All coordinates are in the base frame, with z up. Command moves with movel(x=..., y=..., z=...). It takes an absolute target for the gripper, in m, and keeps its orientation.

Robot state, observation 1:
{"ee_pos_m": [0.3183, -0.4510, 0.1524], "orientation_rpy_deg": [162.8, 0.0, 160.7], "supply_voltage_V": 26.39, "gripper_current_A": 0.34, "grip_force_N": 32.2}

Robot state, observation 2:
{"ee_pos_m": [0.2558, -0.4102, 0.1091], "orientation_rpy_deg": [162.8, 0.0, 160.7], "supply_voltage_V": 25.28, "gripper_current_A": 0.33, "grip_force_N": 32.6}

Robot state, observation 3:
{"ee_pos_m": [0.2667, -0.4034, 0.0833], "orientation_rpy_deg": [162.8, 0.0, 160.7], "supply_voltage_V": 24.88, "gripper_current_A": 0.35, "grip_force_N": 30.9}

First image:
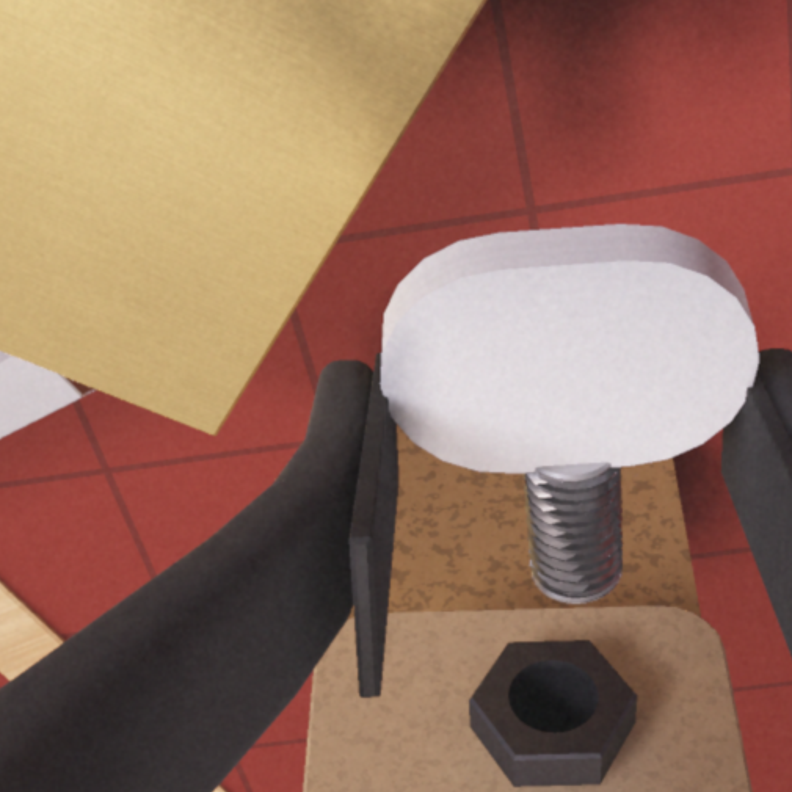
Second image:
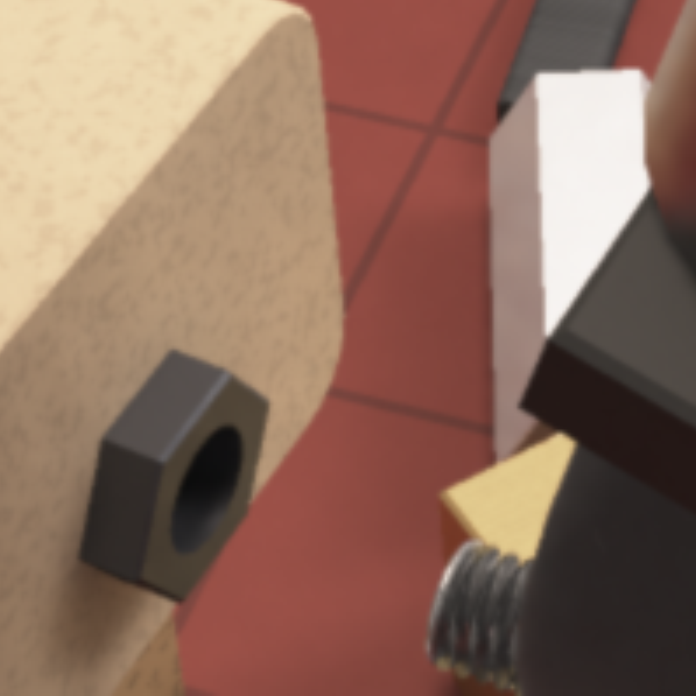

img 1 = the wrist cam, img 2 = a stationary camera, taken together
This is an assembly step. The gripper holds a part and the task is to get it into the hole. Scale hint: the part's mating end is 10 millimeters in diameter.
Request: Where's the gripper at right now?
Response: [0.2667, -0.4034, 0.0833]
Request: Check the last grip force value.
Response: 30.9 N
